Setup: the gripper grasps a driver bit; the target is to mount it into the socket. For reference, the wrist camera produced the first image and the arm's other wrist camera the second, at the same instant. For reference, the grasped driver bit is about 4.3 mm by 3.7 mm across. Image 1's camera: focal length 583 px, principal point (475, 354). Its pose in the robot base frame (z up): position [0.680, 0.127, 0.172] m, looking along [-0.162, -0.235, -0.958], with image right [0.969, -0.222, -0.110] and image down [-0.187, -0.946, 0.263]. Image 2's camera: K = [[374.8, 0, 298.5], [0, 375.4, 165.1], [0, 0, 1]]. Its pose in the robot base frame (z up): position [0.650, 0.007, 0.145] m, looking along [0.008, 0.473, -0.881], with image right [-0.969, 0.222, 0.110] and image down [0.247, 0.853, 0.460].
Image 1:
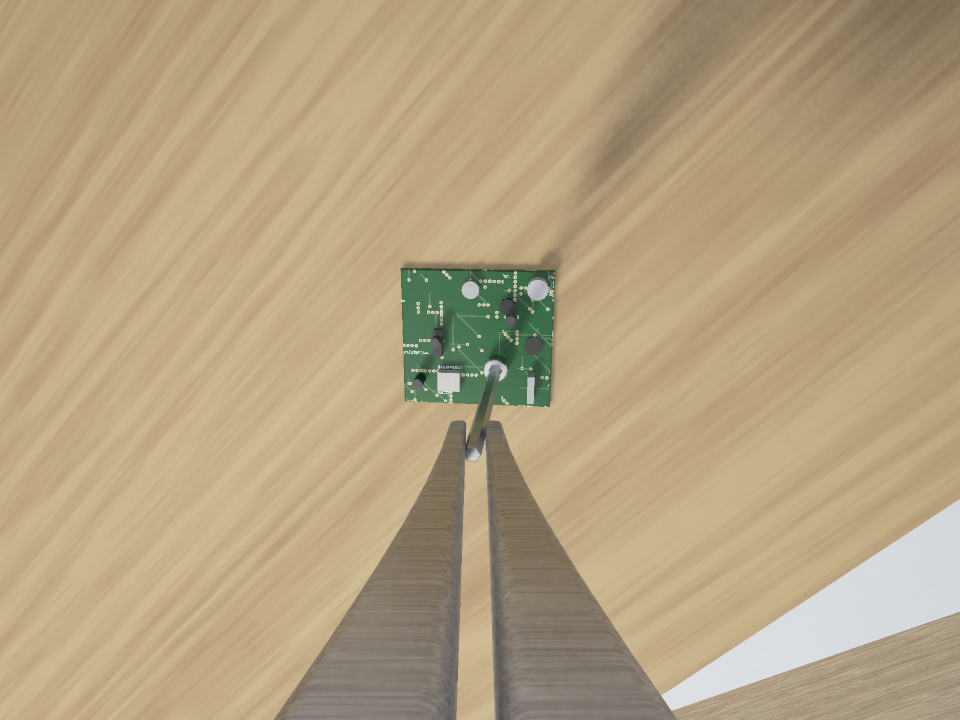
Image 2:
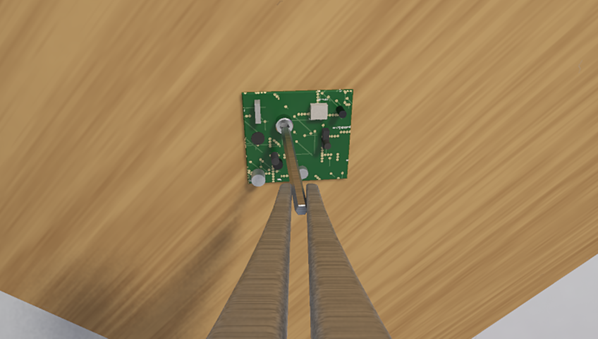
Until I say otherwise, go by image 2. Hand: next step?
It's lined up and straight, so push it straight in.
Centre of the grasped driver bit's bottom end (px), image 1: (493, 374)
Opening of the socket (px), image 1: (495, 370)
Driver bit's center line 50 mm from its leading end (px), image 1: (478, 431)
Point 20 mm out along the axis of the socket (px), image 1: (490, 389)
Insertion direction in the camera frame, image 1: [0.11, -0.26, 0.96]
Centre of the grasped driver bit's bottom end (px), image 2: (285, 130)
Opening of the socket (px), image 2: (284, 126)
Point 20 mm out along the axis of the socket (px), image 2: (288, 144)
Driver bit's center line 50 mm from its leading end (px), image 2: (297, 187)
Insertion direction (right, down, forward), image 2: [-0.11, -0.46, 0.88]
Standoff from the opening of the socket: 4.6 mm
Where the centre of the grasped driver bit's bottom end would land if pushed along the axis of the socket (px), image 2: (284, 126)
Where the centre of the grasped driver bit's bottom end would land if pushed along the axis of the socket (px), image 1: (495, 370)
